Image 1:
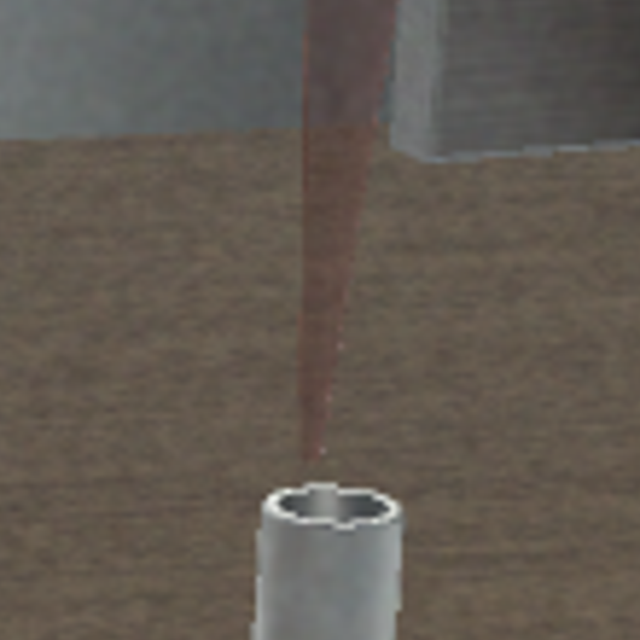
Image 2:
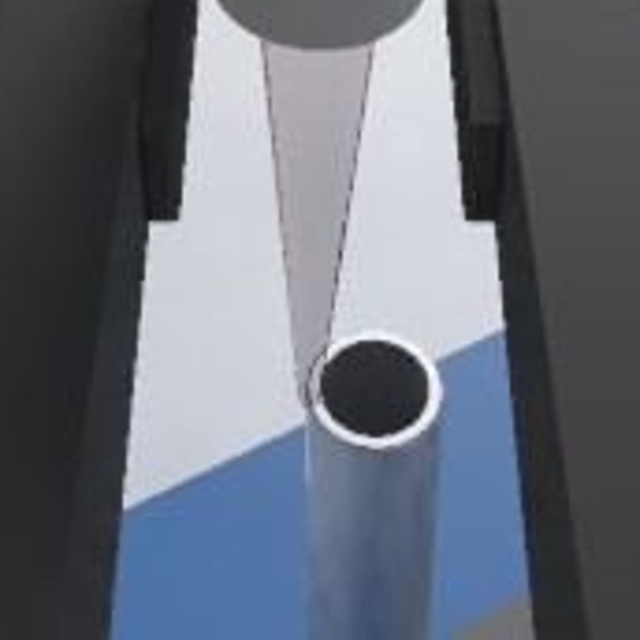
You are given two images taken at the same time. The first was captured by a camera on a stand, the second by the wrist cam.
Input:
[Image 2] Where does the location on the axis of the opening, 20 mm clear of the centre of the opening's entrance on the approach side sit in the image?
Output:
(379, 241)

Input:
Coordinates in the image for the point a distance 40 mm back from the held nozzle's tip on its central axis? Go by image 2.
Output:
(317, 67)

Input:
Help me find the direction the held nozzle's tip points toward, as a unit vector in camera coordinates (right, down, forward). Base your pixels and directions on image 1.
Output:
[-0.04, 0.92, 0.38]

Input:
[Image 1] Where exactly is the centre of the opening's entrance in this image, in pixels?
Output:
(333, 505)

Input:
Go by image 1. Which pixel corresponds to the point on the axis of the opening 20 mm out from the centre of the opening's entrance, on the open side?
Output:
(348, 288)

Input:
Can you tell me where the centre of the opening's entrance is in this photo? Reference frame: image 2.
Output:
(375, 387)

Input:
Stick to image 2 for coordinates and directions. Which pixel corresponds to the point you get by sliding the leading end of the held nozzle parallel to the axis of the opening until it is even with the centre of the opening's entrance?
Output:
(309, 444)

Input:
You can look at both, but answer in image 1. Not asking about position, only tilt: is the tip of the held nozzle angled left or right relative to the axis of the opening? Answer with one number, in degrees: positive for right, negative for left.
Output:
-1

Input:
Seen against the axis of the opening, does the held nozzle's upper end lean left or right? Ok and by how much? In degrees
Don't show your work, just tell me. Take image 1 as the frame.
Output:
Right, 1°

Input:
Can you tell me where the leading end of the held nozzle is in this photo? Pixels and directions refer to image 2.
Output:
(309, 399)

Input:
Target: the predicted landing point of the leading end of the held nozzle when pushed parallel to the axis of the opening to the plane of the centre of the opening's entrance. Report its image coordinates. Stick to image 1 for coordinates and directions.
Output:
(305, 529)

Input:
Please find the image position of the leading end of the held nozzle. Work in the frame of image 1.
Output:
(309, 459)

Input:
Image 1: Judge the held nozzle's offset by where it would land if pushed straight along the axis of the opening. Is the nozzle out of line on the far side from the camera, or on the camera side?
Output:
On the camera side, 8 mm.

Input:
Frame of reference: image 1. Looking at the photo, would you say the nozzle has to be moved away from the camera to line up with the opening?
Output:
Yes

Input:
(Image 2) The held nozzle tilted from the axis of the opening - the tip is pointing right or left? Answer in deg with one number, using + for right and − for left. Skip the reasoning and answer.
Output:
-1
